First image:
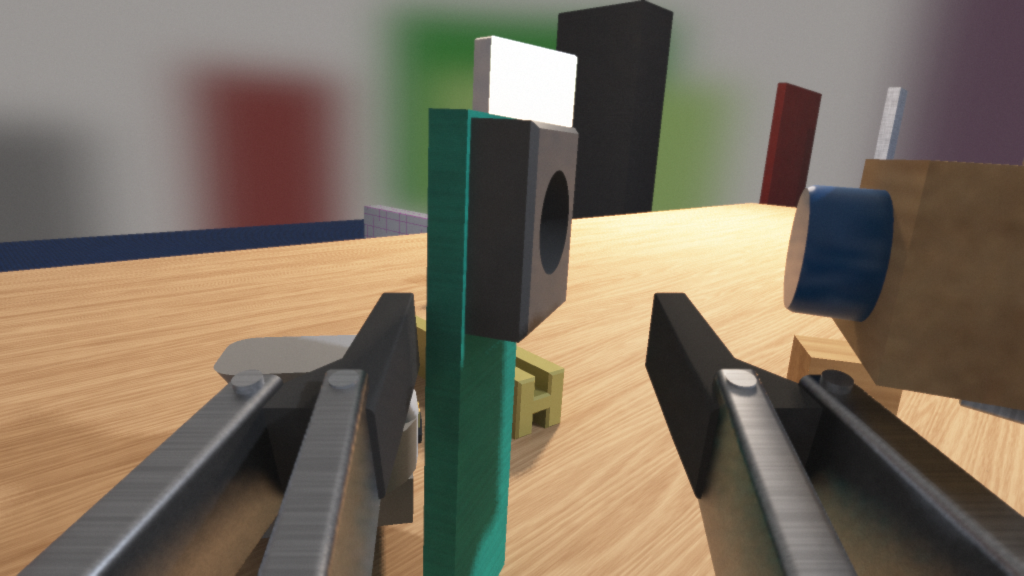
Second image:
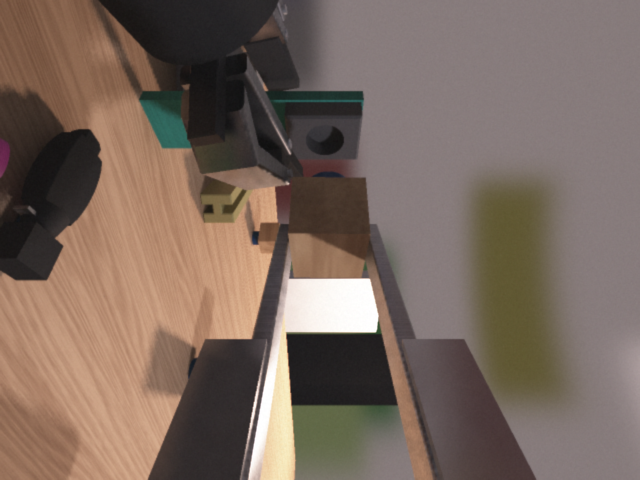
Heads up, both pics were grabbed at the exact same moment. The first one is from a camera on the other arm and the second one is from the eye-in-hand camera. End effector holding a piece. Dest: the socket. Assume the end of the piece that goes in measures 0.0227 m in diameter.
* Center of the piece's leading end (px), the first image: [795, 248]
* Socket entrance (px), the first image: [555, 223]
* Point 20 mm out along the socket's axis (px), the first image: [645, 231]
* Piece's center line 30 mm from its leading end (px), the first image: [999, 270]
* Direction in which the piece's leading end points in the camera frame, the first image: [-0.94, -0.14, 0.32]
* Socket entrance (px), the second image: [324, 140]
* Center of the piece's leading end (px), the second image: [328, 186]
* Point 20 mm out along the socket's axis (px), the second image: [325, 164]
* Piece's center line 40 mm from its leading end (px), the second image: [328, 253]
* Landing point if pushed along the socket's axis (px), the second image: [327, 125]
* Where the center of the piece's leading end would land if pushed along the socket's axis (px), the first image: [540, 223]

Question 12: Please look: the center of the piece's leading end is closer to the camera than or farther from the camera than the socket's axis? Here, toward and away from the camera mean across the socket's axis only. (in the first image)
Closer

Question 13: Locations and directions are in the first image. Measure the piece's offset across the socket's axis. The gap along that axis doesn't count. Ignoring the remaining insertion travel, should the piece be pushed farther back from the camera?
Yes.

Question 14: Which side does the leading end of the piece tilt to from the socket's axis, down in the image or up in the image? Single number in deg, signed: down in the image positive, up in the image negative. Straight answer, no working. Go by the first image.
-1
